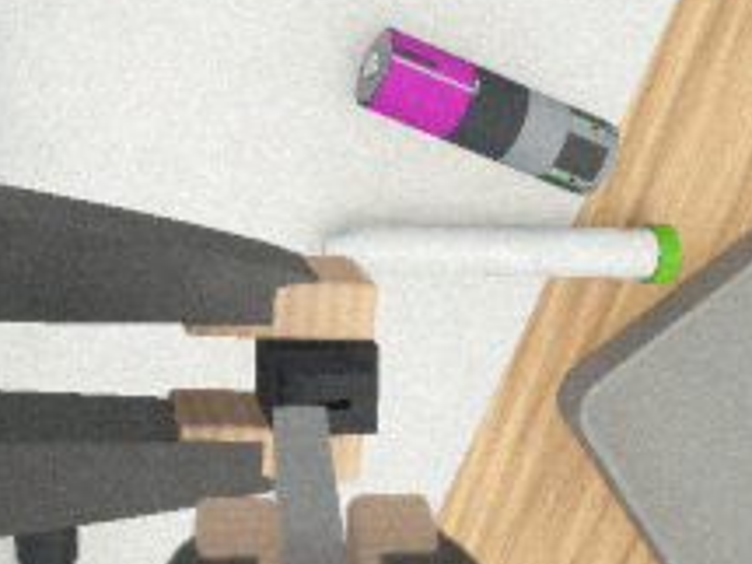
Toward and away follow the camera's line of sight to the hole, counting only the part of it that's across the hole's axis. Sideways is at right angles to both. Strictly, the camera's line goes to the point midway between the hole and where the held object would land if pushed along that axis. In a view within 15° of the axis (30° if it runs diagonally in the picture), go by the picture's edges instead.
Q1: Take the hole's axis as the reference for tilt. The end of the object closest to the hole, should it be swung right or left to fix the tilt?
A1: It should be swung left.
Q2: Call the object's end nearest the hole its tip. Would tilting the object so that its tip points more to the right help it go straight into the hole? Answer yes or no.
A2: no
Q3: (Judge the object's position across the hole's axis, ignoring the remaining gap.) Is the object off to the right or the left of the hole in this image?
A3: The left
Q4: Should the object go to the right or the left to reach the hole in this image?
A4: The right
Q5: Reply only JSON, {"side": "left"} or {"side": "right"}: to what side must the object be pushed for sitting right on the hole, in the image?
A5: {"side": "right"}
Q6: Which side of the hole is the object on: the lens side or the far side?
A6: the lens side
